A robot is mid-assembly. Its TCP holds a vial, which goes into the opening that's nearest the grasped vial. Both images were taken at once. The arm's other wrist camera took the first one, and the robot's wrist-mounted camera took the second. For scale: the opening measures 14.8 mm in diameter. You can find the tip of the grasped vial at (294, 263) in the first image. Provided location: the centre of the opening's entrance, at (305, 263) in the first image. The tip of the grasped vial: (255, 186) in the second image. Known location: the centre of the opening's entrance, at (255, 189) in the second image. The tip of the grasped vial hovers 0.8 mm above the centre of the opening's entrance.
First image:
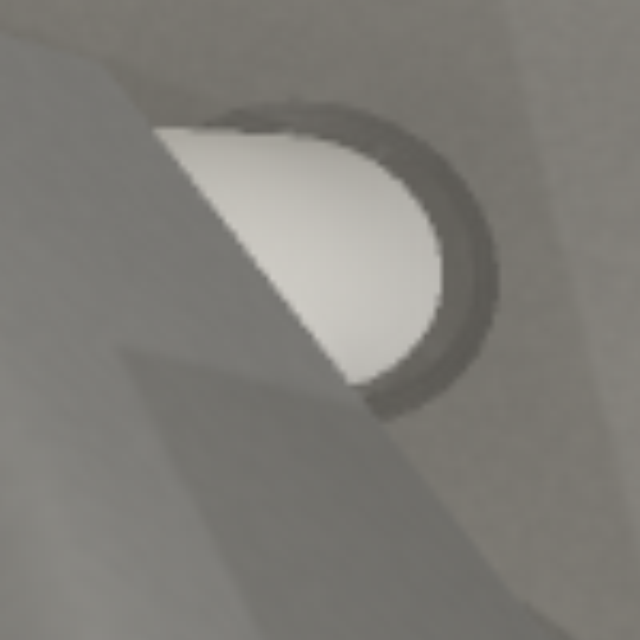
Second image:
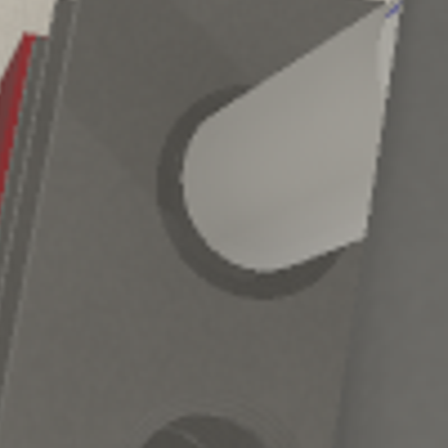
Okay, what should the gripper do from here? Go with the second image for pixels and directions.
Swing the vial's tail end 6° left, pivoting on its tip. Then push it straight in.
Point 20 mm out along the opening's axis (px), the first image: (147, 283)
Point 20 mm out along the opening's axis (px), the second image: (309, 150)
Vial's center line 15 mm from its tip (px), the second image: (312, 157)
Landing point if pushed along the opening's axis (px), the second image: (253, 188)
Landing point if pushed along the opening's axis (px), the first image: (300, 262)
